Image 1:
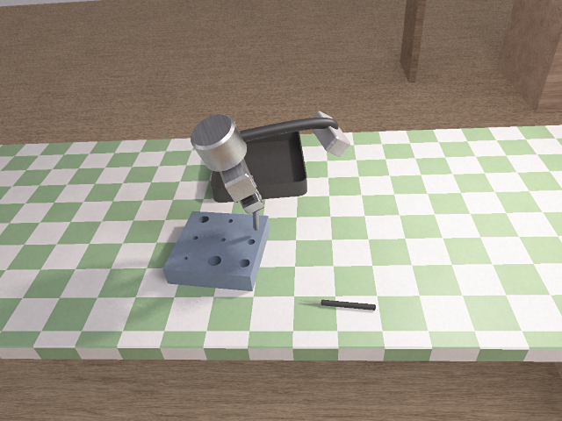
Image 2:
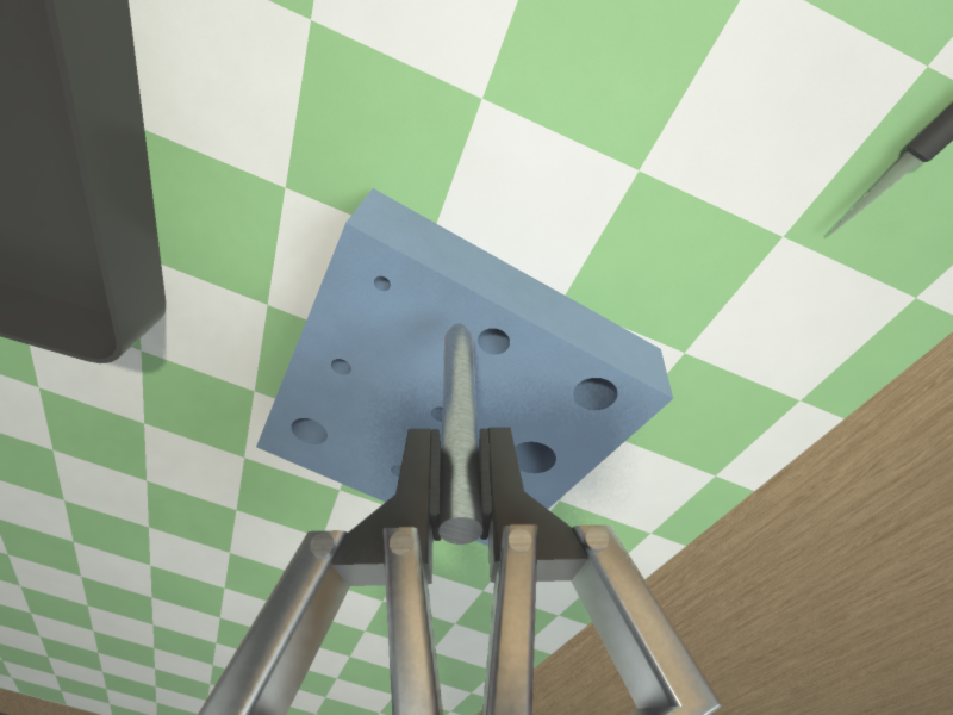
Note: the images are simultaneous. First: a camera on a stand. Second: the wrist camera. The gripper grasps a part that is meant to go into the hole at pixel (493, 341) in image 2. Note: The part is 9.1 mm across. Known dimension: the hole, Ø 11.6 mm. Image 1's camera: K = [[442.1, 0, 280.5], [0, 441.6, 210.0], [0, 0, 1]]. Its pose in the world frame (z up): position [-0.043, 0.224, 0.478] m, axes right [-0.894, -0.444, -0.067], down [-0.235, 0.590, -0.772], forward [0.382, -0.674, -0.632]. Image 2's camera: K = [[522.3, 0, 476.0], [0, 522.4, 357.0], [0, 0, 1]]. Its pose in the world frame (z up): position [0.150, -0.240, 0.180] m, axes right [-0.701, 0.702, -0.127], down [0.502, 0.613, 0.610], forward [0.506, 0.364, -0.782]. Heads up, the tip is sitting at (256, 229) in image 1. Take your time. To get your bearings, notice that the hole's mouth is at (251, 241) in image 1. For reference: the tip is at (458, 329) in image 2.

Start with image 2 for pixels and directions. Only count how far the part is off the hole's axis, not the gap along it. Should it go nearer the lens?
No

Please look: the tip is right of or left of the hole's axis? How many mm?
Left, 12.5 mm

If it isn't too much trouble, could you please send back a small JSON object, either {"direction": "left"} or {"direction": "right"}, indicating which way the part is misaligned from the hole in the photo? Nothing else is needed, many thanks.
{"direction": "left"}

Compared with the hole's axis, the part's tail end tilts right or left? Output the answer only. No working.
Right

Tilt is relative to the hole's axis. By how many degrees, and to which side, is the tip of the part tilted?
9° to the left

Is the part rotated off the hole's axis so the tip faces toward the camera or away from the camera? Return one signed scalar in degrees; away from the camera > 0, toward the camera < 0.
4
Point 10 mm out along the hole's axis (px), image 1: (250, 236)
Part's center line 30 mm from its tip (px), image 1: (255, 216)
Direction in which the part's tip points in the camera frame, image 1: [-0.02, 0.68, 0.74]
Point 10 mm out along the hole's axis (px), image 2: (490, 358)
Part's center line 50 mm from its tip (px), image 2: (459, 438)
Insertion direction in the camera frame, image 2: [0.13, -0.61, 0.78]
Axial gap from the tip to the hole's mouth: 11.7 mm
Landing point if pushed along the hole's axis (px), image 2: (463, 310)
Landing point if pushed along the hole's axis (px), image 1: (257, 235)

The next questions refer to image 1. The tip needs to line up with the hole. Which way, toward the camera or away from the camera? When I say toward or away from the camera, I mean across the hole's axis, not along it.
Toward

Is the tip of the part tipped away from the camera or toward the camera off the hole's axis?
Away

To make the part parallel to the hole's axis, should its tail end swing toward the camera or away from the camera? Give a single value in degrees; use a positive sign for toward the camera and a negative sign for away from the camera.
-9
